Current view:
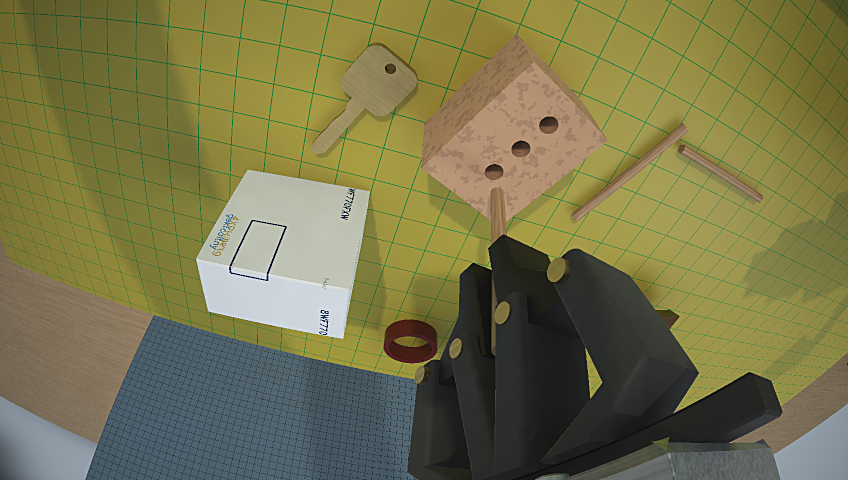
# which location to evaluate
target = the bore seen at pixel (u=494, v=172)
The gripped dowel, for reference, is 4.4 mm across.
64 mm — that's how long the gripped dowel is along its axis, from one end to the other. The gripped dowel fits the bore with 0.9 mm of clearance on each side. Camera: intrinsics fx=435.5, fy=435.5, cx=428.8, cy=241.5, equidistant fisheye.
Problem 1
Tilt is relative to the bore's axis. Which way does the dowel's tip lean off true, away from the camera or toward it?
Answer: Away
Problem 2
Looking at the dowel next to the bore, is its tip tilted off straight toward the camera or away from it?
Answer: Its tip is tilted off away from the camera.
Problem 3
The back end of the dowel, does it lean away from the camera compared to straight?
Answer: No
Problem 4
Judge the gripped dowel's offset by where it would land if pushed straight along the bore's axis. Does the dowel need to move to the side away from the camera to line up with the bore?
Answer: No
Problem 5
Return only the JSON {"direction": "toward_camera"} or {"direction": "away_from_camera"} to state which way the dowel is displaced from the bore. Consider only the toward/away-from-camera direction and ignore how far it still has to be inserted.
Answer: {"direction": "away_from_camera"}
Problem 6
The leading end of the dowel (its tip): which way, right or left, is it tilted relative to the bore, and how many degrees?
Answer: Right, 3°
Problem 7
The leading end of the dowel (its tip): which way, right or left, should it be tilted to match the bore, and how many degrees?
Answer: Left, 3°
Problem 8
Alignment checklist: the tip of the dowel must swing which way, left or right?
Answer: left
